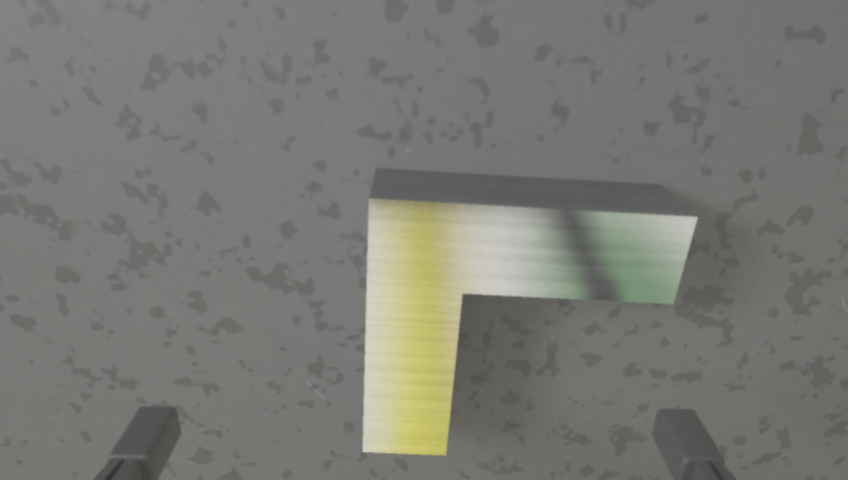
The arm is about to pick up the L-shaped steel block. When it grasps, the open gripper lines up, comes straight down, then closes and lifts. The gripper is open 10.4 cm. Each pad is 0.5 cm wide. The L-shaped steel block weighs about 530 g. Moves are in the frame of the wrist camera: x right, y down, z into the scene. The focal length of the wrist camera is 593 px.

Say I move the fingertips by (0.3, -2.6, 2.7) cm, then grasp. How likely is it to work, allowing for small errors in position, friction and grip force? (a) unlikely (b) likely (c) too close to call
c

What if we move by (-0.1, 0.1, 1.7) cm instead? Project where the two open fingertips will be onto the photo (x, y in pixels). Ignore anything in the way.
(203, 402) and (621, 404)

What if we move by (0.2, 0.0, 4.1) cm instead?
(245, 376) and (604, 378)

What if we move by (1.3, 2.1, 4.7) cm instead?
(287, 442) and (635, 443)

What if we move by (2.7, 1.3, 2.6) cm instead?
(324, 438) and (717, 440)

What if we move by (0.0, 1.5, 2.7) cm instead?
(222, 444) and (614, 446)

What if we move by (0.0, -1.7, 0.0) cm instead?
(180, 343) and (653, 346)
